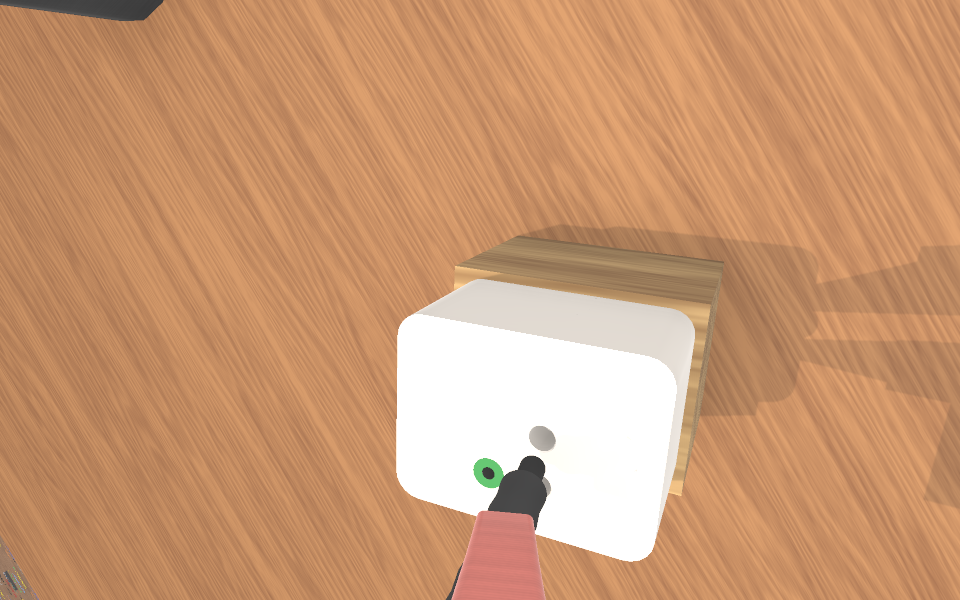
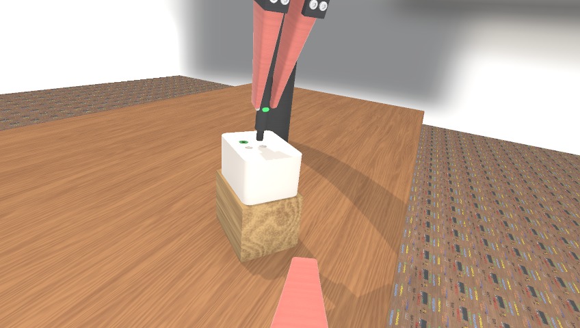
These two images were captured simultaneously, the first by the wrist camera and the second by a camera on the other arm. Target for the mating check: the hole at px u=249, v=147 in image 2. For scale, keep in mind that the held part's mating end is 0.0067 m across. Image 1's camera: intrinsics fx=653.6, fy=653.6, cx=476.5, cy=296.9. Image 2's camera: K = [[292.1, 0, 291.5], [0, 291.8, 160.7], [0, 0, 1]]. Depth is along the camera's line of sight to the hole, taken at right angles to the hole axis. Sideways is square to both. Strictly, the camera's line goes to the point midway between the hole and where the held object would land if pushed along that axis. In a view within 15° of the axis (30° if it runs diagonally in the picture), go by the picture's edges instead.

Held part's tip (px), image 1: [533, 466]
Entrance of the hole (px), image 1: [537, 486]
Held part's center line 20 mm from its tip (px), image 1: [515, 511]
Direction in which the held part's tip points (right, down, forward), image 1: [0.29, -0.27, 0.92]
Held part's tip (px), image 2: [259, 139]
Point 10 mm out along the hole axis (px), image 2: [249, 137]
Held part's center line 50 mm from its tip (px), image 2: [265, 88]
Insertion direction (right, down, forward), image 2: [-0.10, 0.91, 0.40]
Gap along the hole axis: 7.1 mm
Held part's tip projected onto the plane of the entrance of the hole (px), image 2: [259, 146]
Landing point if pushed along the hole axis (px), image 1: [541, 453]
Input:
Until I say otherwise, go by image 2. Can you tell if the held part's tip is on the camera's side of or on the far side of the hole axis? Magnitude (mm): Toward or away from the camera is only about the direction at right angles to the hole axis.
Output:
Far side, 3.8 mm
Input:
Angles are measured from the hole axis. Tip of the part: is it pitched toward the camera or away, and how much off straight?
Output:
Away, 6°
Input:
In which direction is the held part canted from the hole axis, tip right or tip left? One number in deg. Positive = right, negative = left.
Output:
-2
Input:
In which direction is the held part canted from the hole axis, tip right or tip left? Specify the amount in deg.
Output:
Left, 2°
